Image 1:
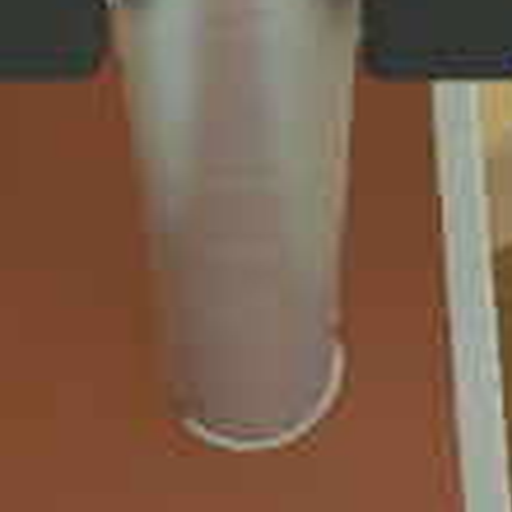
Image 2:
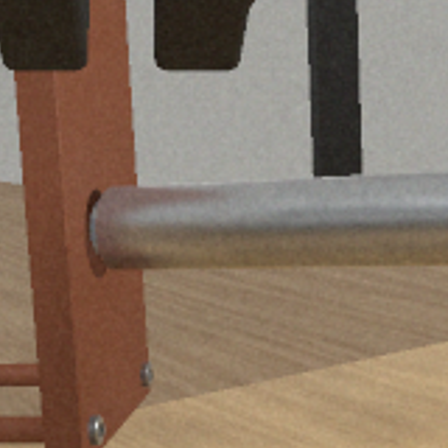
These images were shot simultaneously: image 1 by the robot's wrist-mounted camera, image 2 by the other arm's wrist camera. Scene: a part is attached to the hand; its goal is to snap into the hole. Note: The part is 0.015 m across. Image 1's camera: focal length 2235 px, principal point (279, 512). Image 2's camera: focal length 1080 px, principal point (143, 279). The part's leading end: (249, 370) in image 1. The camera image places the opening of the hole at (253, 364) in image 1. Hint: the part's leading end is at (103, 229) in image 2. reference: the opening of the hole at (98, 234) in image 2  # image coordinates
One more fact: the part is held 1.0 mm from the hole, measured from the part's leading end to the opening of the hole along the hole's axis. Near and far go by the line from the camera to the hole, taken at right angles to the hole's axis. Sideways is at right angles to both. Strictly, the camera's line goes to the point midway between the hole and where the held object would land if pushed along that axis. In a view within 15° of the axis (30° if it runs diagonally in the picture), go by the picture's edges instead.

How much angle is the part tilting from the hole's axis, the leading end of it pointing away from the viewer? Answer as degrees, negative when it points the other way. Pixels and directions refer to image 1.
4
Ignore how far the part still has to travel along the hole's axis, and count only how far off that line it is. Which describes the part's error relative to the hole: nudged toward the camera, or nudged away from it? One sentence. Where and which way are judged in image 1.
It's nudged toward the camera.
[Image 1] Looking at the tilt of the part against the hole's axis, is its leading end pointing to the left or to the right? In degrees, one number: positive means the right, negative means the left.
-8
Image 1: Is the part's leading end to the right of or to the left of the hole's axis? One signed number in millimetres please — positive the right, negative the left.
-1
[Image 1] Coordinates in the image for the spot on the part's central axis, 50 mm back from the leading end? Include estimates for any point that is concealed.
(240, 121)
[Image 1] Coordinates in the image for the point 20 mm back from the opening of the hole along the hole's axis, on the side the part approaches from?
(211, 281)
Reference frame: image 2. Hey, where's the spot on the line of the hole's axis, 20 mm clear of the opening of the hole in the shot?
(207, 230)
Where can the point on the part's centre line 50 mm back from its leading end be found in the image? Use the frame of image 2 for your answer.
(382, 220)
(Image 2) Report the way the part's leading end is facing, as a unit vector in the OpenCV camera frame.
[-0.92, 0.01, 0.39]
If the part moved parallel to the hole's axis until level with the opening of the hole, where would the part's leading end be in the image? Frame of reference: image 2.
(98, 229)
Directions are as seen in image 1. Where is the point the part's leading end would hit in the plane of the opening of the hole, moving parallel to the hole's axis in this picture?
(251, 373)
